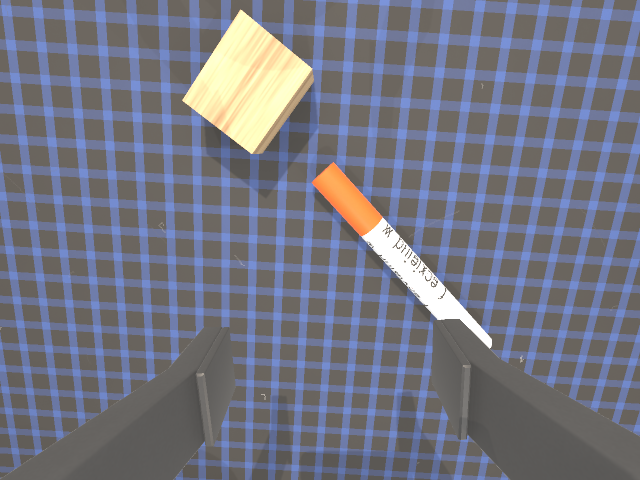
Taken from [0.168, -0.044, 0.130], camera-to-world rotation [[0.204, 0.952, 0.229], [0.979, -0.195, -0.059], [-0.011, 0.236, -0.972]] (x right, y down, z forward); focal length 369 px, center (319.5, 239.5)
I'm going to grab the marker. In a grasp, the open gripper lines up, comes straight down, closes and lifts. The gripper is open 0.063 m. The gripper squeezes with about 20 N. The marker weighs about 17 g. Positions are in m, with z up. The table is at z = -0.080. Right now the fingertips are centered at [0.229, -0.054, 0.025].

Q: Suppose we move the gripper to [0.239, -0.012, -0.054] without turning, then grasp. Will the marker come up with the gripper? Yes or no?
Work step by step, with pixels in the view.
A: Open fingertips: [352, 277] and [472, 272]
Their height above the table: 0.026 m
Way in: clear.
Between the pads: nothing. They close 0.010 m short of it.
Answer: No
